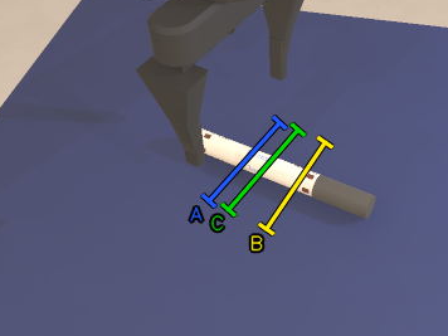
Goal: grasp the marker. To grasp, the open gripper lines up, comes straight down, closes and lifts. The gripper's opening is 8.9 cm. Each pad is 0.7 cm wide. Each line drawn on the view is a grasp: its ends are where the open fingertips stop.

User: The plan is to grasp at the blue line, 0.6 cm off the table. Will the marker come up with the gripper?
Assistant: Yes
